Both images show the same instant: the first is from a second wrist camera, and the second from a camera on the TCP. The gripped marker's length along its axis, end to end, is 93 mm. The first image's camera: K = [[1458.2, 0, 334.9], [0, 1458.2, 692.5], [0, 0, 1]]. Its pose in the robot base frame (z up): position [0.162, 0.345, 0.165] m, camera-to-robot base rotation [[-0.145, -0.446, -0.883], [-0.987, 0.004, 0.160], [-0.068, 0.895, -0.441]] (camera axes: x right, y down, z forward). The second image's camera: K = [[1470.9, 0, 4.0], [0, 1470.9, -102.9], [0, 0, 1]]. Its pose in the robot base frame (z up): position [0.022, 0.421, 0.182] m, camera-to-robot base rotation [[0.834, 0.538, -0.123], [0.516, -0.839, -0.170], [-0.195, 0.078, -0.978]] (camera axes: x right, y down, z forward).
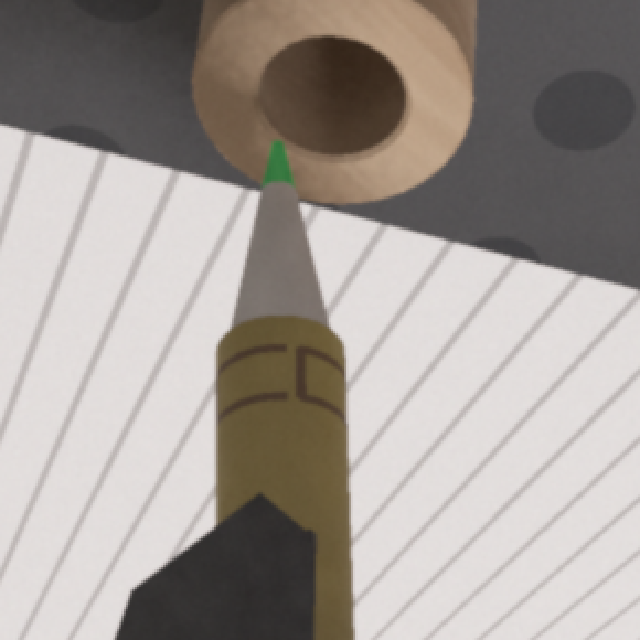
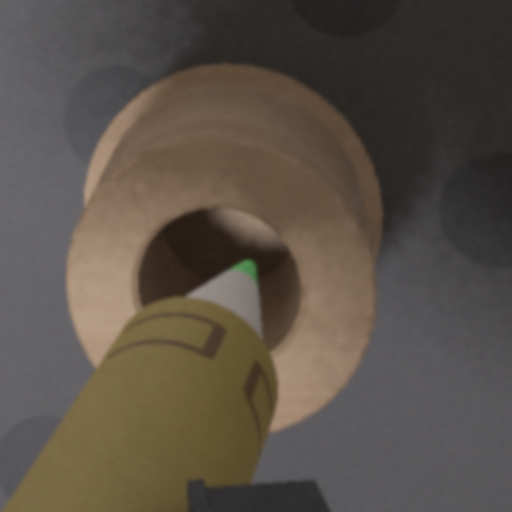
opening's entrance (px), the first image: (332, 102)
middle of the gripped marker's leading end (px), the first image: (277, 144)
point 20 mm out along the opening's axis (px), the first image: (319, 233)
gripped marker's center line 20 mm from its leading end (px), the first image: (279, 290)
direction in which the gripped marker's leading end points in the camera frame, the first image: [-0.03, -0.93, 0.36]
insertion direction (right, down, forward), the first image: [0.07, -0.90, 0.44]
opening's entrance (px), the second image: (218, 289)
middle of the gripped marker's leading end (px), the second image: (248, 267)
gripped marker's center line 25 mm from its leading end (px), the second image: (200, 365)
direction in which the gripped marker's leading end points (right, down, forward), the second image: [0.32, -0.09, 0.94]
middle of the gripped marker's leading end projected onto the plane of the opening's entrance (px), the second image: (250, 247)
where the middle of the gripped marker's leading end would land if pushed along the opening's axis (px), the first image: (282, 103)
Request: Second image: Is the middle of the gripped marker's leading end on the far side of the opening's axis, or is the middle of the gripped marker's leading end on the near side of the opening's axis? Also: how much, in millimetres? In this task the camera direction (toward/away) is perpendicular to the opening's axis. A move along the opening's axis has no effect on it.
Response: 5.1 mm to the near side
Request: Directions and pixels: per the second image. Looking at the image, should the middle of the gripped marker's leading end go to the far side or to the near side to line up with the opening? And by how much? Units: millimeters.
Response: 5.1 mm to the far side
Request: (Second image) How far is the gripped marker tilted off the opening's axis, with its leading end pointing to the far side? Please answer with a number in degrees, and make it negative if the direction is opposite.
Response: -2
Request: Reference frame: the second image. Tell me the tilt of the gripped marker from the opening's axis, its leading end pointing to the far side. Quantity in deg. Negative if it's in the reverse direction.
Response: -2
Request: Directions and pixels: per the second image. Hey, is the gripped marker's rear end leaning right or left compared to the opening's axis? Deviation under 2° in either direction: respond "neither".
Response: left
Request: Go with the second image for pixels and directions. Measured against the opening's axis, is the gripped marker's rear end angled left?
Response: yes
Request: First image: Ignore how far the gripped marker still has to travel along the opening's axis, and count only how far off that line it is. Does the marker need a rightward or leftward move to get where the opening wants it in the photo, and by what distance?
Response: Rightward, 5.6 mm
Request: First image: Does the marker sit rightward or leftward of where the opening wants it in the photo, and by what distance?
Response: Leftward, 5.6 mm
